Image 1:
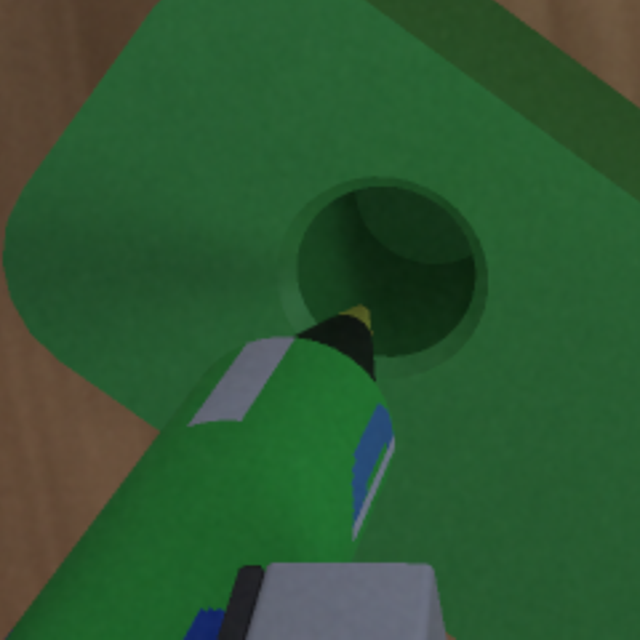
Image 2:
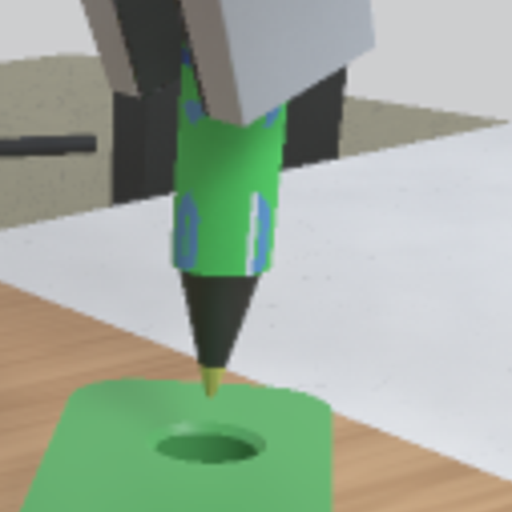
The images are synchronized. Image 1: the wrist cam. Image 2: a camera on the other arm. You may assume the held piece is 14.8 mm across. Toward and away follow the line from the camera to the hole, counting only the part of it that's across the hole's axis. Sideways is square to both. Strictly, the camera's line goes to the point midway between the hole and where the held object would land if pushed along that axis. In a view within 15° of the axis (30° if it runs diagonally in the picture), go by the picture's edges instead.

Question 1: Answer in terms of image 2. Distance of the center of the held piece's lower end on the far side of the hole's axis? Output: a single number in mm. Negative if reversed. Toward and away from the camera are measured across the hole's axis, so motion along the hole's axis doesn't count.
0.2
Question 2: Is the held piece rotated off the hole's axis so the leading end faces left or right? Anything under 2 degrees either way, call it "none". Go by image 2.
none
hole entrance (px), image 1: (382, 278)
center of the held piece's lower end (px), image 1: (360, 313)
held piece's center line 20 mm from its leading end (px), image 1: (287, 440)
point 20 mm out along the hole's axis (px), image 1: (318, 392)
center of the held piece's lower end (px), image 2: (210, 395)
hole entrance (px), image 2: (206, 442)
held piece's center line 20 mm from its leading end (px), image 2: (220, 261)
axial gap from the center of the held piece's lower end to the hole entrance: 7.3 mm
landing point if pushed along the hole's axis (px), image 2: (207, 441)
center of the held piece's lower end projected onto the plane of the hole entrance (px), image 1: (381, 276)
